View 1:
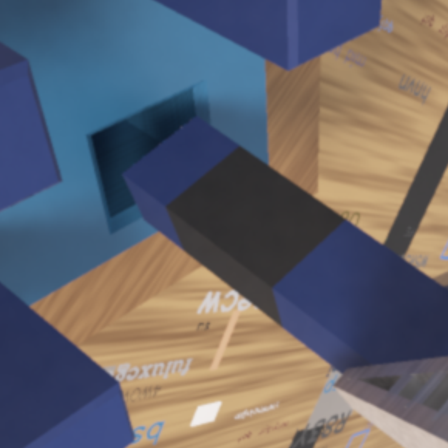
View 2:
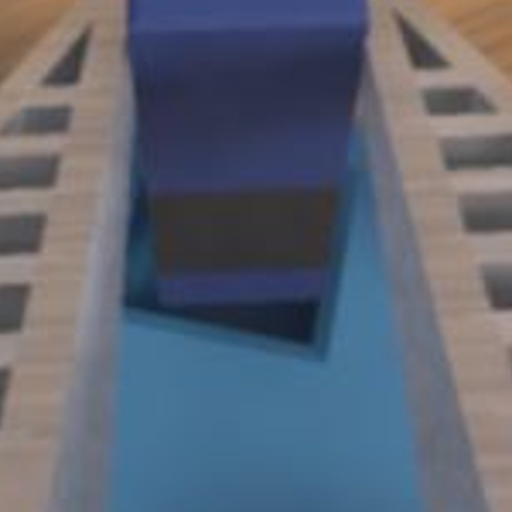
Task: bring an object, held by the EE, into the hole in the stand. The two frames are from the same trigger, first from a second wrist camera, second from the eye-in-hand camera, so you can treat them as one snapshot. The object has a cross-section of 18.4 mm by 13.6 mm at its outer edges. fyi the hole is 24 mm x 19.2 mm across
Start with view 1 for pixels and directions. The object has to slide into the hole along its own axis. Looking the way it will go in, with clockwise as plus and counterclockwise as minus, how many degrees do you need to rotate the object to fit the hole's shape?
+14°
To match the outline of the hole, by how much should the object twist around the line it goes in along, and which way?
Clockwise, 14°.
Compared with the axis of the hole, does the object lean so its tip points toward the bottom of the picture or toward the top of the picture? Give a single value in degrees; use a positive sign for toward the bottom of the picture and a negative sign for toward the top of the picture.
-3
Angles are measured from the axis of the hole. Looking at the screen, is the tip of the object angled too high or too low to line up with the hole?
Too high
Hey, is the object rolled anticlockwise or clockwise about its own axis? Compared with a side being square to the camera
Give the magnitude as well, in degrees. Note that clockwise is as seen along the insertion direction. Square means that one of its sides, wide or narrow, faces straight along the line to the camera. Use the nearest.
23° clockwise
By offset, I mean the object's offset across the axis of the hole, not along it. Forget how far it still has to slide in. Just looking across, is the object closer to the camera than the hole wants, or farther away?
closer
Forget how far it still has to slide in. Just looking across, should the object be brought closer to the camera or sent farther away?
farther away
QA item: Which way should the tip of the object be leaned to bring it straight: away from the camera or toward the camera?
The tip should be leaned 4° away from the camera.
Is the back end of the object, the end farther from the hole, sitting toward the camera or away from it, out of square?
Away from it
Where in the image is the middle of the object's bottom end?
(166, 166)
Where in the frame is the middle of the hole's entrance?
(158, 157)
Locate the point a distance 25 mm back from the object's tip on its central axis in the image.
(258, 234)
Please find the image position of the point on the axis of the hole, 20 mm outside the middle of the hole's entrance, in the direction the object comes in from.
(227, 202)
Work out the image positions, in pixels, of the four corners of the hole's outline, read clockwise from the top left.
(97, 139), (199, 91), (208, 172), (116, 222)
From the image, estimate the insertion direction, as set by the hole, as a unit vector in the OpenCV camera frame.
[-0.77, -0.51, 0.38]
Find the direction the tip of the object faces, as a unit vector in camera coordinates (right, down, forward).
[-0.76, -0.57, 0.31]
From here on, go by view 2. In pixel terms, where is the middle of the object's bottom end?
(239, 245)
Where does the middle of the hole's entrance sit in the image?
(227, 241)
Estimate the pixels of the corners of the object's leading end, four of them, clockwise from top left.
(166, 198), (308, 193), (314, 293), (168, 299)
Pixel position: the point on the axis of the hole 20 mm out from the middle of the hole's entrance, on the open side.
(224, 199)
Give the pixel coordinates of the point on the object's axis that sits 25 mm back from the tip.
(240, 171)
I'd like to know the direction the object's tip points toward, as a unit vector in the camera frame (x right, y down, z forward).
[0.00, 0.52, 0.86]
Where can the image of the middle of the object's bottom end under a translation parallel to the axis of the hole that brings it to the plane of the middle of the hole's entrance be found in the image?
(240, 255)
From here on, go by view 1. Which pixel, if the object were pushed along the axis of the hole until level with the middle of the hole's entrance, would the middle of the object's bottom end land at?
(149, 155)
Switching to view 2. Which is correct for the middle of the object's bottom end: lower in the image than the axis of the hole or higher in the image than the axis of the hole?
Lower
